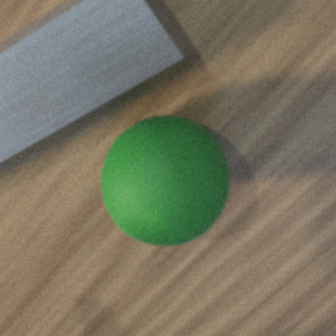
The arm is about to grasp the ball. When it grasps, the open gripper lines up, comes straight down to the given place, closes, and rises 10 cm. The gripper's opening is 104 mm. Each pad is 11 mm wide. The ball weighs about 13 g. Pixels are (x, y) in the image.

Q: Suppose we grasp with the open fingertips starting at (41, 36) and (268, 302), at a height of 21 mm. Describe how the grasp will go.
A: It's held firmly, and lifts cleanly.
